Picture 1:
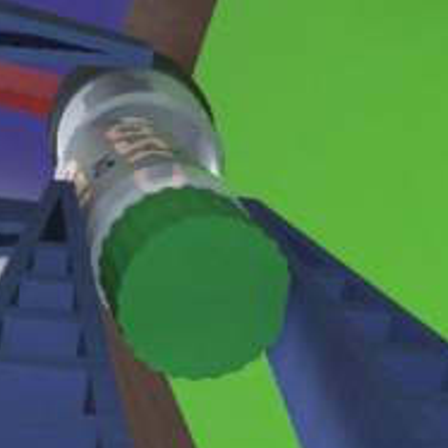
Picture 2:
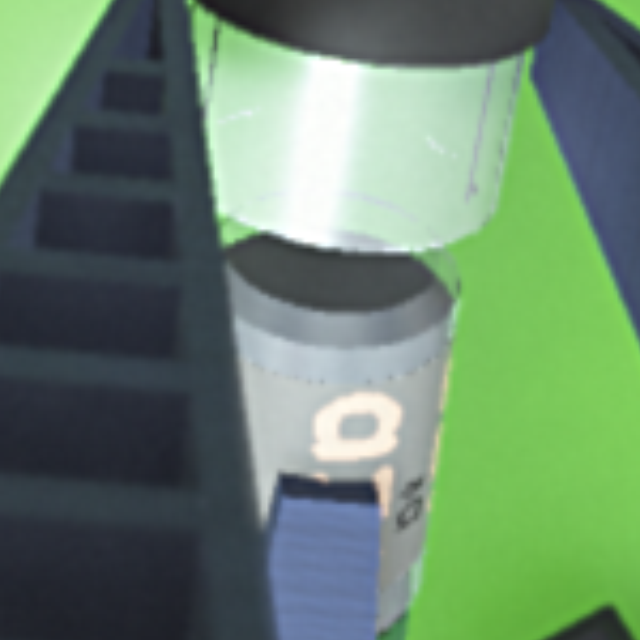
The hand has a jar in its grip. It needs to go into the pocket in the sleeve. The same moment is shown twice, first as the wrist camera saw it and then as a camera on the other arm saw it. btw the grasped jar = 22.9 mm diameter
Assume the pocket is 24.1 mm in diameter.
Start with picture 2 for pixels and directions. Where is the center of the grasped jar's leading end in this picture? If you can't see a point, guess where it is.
(330, 247)

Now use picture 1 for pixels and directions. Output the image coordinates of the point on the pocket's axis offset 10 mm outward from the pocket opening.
(149, 192)

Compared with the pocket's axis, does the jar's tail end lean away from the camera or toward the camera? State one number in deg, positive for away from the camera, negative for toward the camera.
-1

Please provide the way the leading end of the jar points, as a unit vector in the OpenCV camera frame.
[-0.07, -0.29, 0.96]

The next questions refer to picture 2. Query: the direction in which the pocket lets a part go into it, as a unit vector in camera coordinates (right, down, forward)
[0.09, -0.94, -0.33]

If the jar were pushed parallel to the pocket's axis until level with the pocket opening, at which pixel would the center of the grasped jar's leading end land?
(338, 196)

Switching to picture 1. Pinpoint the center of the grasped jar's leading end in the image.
(119, 179)

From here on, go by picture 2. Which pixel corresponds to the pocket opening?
(333, 172)

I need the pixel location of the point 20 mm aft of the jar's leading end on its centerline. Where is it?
(312, 426)

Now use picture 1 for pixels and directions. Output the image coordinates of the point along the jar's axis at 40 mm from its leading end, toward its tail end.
(183, 270)

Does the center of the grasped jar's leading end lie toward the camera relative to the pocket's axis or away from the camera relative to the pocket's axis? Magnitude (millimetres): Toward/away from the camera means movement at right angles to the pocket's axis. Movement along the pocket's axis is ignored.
Toward, 1.8 mm

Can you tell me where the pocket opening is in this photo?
(142, 171)

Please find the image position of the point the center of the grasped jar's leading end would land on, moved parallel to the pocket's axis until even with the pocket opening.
(116, 169)

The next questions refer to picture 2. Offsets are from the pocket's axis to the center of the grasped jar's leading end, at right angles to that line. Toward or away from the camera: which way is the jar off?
Toward the camera

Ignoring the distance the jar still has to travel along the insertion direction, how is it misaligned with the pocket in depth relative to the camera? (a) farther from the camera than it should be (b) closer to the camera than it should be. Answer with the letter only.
b
